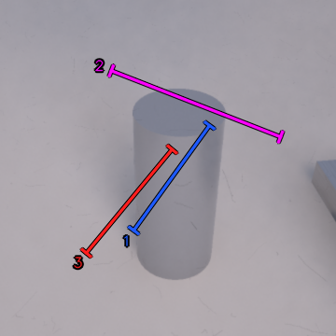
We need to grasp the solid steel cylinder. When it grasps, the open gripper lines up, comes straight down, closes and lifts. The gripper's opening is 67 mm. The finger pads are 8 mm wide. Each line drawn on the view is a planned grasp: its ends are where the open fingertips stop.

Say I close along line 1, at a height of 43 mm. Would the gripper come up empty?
No.
